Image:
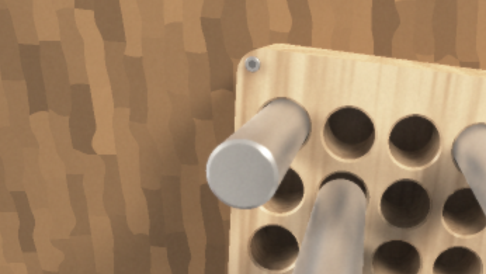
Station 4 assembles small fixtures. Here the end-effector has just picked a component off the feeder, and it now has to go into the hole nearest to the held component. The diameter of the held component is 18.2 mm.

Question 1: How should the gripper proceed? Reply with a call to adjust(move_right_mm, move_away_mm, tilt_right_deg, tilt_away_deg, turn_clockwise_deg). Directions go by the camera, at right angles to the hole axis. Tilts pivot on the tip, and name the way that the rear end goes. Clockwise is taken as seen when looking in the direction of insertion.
adjust(0.0, 0.3, 0, 0, 0)

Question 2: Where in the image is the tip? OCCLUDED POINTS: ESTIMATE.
(341, 202)

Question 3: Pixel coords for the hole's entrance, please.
(342, 197)

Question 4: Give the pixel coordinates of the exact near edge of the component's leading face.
(345, 181)

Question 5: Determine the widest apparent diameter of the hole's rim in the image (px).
50

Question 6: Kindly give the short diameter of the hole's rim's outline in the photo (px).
48

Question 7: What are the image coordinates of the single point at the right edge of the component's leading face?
(363, 206)

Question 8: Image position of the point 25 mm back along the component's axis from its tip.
(337, 225)

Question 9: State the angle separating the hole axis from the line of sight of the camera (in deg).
17

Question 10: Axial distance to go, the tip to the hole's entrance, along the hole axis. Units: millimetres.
7.2 mm

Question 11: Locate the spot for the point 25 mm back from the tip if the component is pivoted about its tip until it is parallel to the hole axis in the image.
(337, 224)

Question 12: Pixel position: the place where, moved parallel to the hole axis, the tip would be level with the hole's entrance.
(342, 197)
